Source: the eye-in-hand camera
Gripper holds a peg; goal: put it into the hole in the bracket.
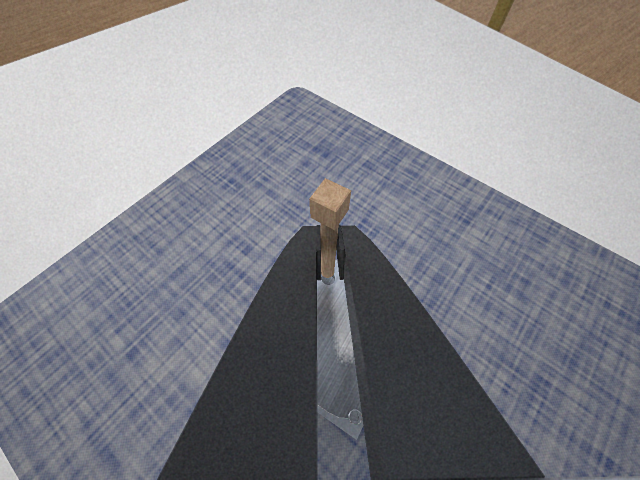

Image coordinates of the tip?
(327, 271)
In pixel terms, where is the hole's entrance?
(328, 278)
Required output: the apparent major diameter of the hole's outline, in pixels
14 px
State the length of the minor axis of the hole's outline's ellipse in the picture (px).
13 px
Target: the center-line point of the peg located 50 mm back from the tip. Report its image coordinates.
(329, 227)
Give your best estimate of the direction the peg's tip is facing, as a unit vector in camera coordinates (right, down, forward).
[0.01, 0.47, 0.88]
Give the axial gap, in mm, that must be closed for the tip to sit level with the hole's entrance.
15.9 mm
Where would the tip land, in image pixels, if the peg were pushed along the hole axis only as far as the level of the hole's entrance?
(327, 281)
